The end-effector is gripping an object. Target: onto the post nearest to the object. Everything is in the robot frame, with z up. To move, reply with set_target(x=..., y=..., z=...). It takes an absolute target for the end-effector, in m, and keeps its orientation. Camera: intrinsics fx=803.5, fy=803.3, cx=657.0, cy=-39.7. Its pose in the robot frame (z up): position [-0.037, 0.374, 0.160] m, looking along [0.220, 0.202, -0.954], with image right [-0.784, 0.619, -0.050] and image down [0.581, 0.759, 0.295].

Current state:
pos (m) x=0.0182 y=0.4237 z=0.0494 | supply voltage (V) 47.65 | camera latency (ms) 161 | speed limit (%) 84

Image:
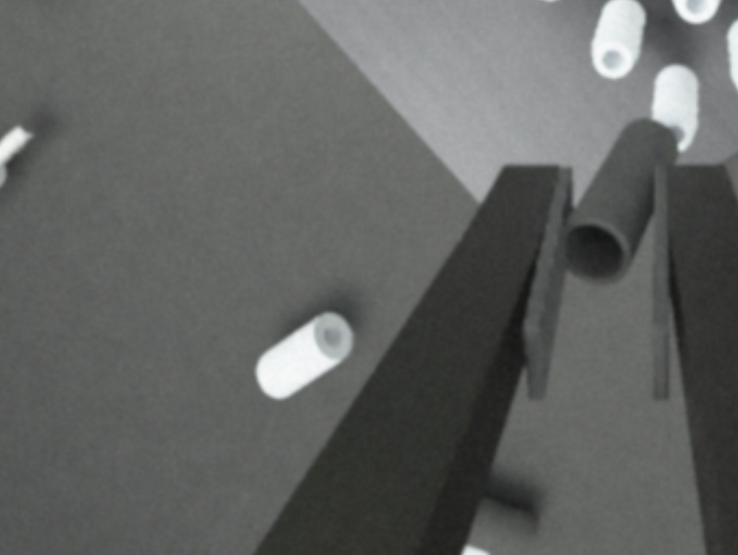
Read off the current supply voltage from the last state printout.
47.65 V

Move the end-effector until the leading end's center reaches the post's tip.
set_target(x=0.0149, y=0.4264, z=0.0454)

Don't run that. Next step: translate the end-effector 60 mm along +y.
set_target(x=0.0182, y=0.4837, z=0.0494)
